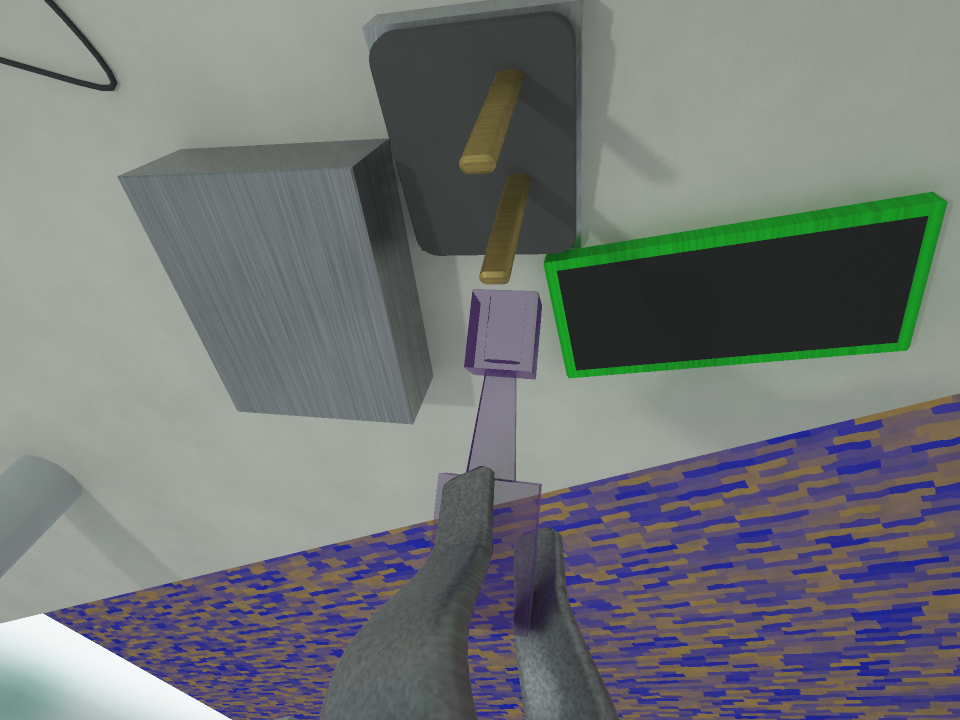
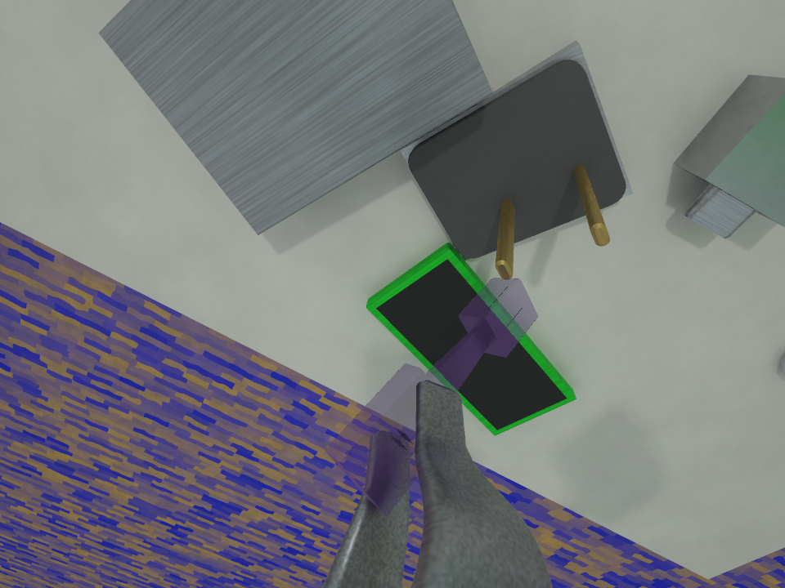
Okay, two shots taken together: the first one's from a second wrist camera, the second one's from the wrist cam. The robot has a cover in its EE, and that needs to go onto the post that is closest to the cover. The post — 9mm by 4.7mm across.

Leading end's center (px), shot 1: (508, 297)
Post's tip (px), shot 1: (493, 280)
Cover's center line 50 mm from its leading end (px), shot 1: (489, 488)
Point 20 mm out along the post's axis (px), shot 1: (481, 328)
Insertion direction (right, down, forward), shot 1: [0.17, -0.73, 0.66]
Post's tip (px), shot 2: (503, 271)
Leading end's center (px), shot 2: (515, 297)
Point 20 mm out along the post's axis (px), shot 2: (501, 303)
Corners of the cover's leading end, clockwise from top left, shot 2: (491, 277), (520, 278), (539, 317), (510, 313)
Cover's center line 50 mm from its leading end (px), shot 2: (427, 400)
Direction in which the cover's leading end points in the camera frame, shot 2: [0.66, -0.63, 0.41]
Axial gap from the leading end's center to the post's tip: 9.8 mm
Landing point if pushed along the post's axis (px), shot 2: (515, 281)
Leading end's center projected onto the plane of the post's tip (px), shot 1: (512, 274)
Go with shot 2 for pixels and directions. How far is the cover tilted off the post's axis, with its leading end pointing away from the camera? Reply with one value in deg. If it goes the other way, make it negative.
-13
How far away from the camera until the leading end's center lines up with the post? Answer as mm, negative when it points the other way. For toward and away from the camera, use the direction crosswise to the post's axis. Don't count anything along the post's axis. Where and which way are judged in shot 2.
-4.3
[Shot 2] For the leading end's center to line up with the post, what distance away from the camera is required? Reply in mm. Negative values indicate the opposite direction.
-4.3
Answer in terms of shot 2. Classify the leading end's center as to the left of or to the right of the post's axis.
Right
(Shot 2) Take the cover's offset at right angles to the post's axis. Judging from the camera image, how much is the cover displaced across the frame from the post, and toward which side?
4.3 mm toward the right
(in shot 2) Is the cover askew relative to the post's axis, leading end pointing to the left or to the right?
Right
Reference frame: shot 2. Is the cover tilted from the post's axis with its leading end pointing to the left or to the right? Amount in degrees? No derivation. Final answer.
Right, 30°
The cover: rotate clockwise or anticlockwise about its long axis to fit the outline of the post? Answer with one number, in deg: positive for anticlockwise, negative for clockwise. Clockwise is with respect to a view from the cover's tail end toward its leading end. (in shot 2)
1
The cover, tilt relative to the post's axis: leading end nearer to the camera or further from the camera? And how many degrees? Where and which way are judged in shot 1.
Nearer, 32°
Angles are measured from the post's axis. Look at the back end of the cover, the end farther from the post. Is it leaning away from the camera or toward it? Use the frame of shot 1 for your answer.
Away
